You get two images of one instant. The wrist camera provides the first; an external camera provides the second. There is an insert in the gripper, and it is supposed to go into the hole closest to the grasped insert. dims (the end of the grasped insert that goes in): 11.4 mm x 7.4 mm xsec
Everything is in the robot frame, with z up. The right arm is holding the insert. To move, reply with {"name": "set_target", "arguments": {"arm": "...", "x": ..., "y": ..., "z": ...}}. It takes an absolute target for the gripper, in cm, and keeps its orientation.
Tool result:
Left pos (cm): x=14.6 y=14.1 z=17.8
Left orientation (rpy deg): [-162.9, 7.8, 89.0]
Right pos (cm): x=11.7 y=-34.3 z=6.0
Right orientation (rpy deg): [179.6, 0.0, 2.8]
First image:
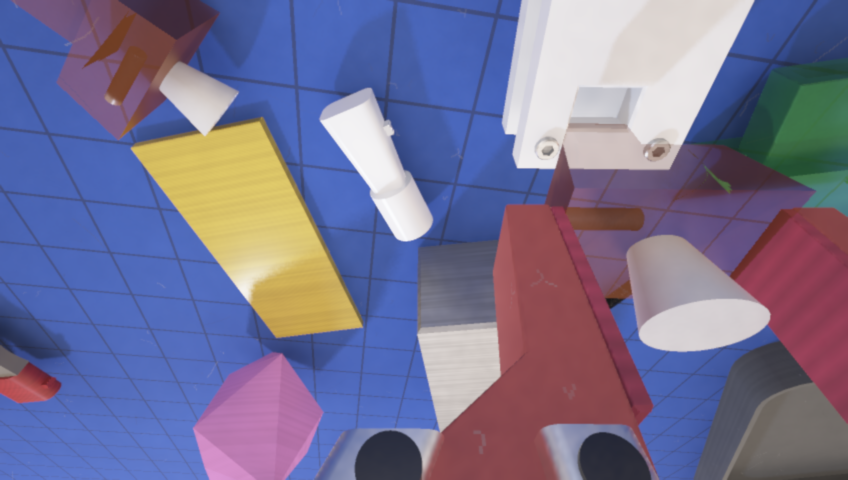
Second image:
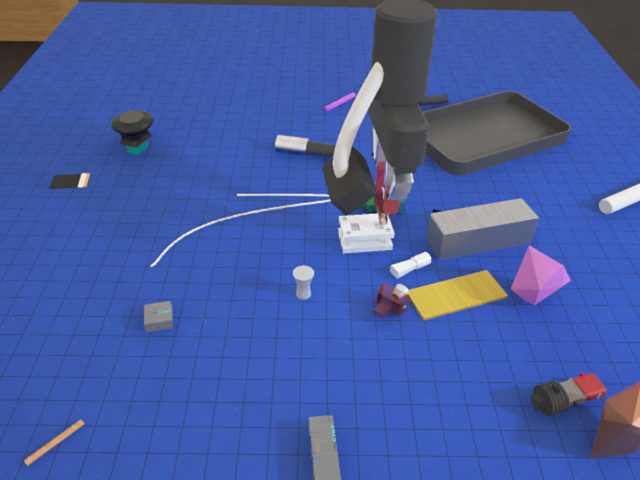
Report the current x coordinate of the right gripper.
11.7 cm
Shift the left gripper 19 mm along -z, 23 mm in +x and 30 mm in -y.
{"name": "set_target", "arguments": {"arm": "left", "x": 16.9, "y": 11.1, "z": 15.9}}
